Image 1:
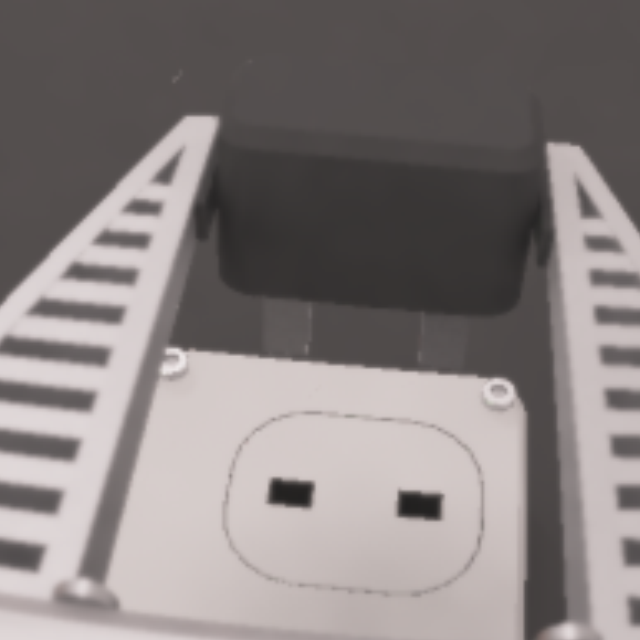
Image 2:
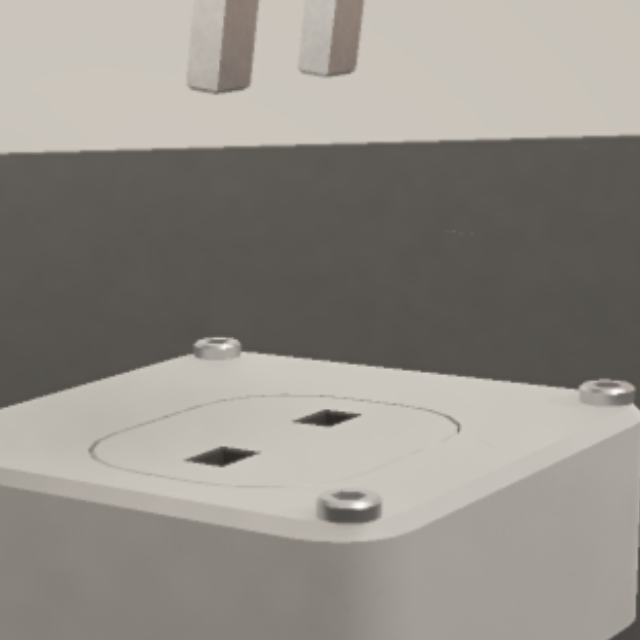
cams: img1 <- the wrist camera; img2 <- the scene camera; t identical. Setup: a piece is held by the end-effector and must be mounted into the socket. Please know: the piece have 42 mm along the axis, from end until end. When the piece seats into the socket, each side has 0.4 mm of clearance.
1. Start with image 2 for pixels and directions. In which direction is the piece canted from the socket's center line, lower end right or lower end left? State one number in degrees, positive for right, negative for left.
-7

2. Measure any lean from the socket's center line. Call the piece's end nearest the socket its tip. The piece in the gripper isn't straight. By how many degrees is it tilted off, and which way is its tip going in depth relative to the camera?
5°, tip away from the camera

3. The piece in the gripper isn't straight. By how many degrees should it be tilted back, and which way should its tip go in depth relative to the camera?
5°, tip toward the camera

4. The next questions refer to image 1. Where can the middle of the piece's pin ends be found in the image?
(363, 354)

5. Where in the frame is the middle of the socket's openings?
(355, 499)

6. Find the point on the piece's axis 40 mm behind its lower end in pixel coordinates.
(384, 114)

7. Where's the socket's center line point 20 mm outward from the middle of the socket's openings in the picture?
(359, 433)

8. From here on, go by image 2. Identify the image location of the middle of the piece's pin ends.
(274, 81)

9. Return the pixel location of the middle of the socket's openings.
(276, 436)

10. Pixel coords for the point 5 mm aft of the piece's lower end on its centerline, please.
(279, 35)

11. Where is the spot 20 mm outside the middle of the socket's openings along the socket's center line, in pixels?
(275, 264)

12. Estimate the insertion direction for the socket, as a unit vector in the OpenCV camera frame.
[0.03, 0.96, 0.26]

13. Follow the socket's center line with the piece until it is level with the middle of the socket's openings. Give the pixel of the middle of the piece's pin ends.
(277, 436)

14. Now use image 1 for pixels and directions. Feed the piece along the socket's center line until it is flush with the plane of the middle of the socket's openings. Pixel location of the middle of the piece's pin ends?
(354, 499)

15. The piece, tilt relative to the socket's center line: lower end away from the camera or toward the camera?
toward
